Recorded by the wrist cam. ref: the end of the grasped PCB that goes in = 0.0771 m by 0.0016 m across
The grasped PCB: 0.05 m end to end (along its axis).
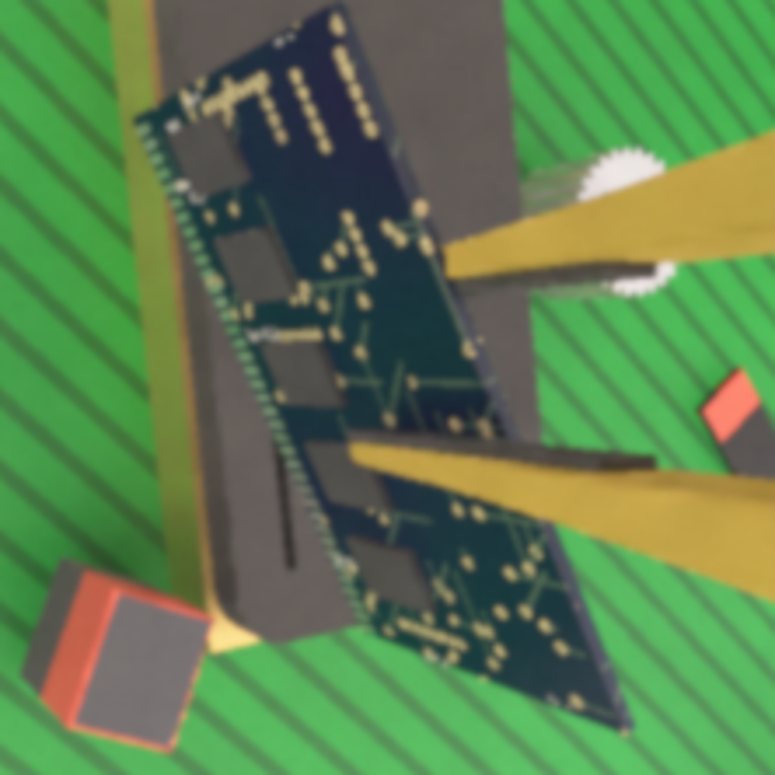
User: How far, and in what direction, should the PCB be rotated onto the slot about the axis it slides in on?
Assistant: 20.1 degrees clockwise
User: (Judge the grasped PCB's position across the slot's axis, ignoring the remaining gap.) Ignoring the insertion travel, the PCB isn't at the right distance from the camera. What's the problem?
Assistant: It's too close to the camera.
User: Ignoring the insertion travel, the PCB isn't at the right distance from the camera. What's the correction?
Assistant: Move it farther from the camera.
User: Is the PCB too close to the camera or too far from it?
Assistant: Too close
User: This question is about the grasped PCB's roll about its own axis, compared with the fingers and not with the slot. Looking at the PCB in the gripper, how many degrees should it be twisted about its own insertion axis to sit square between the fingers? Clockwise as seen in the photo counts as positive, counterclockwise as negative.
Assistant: 26.6°
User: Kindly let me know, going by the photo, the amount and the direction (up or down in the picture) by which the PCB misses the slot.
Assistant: Down, 7.8 mm
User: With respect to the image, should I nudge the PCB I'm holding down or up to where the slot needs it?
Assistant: up
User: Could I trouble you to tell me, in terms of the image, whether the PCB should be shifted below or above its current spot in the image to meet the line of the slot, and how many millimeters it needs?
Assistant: Above, 7.8 mm
